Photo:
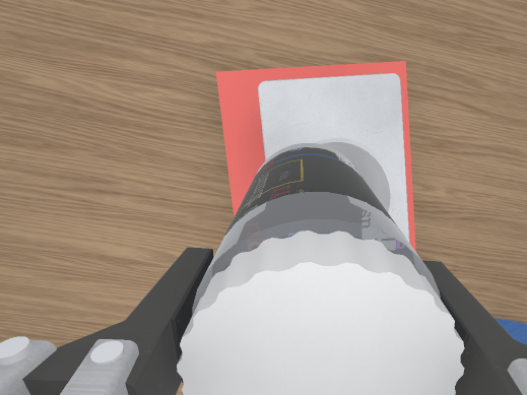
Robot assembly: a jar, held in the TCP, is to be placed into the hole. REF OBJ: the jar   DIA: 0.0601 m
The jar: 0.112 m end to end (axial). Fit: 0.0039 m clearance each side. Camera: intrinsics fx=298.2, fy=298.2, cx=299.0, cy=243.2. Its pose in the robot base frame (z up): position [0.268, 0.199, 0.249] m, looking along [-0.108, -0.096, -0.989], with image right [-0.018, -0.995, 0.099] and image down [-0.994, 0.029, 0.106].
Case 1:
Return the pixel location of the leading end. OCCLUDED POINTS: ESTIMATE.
(307, 200)

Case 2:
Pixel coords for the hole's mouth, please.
(338, 198)

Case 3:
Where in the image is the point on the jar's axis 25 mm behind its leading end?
(308, 218)

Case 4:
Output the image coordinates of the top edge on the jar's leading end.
(307, 146)

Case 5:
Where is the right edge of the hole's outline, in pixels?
(391, 198)

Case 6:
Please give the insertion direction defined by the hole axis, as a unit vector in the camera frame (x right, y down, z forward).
[-0.10, -0.11, 0.99]

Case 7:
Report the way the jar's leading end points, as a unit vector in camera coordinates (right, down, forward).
[0.00, -0.46, 0.89]

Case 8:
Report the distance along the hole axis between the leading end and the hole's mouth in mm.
Unclear when looking along the axis: roughly 6 to 26 mm. A side view would help.

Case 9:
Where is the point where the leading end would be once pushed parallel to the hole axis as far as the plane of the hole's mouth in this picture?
(303, 201)

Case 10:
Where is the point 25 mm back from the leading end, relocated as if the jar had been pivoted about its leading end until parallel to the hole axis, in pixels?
(313, 198)

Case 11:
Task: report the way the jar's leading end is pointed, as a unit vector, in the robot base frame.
[0.36, -0.10, -0.93]

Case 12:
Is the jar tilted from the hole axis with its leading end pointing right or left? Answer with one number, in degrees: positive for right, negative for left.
5

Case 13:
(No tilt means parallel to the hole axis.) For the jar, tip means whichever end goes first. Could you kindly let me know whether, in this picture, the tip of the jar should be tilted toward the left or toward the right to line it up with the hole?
The tip should be tilted toward the left.

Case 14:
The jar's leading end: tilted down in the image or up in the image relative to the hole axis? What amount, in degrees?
21 deg up

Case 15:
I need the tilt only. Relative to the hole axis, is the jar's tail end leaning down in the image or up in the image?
down

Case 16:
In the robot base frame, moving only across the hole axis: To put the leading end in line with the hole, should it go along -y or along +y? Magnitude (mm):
21.5 mm -y

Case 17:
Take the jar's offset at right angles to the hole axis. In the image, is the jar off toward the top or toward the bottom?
Bottom

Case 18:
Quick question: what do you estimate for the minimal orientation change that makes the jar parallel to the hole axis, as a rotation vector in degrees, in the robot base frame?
[6, 21, 0]

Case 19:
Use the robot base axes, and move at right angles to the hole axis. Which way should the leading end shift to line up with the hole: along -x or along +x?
+x
